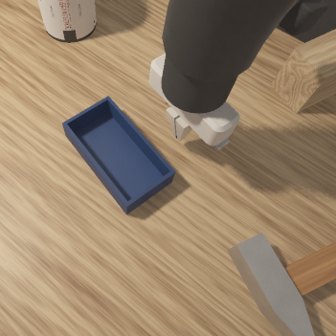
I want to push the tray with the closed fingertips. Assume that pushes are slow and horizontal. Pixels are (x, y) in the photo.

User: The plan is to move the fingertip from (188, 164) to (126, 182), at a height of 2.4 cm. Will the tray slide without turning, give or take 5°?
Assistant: No.
